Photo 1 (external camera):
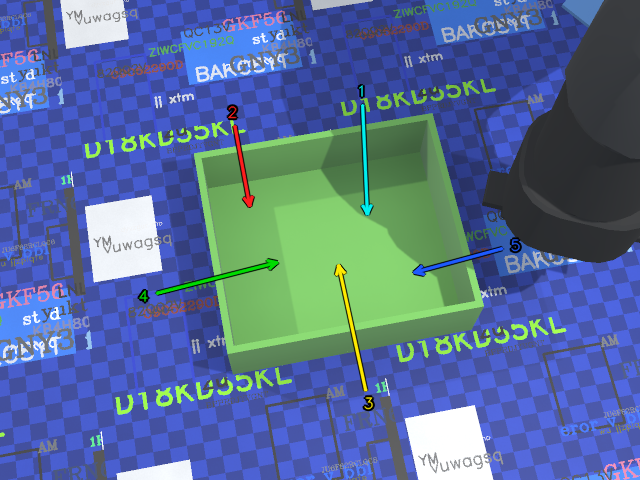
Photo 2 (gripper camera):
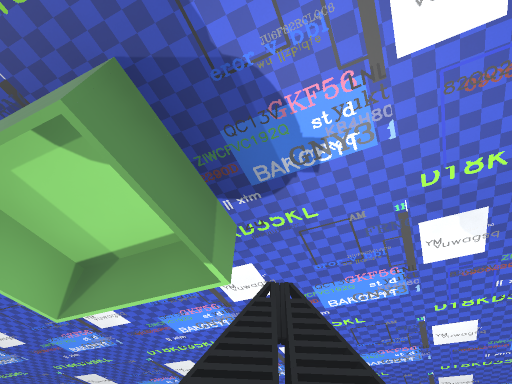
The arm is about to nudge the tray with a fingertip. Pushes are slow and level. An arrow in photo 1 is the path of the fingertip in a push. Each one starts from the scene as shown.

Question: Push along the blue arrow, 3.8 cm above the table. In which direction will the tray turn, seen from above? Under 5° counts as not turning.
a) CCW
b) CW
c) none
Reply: b

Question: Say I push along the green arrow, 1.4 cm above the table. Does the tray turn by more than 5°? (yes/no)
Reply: no
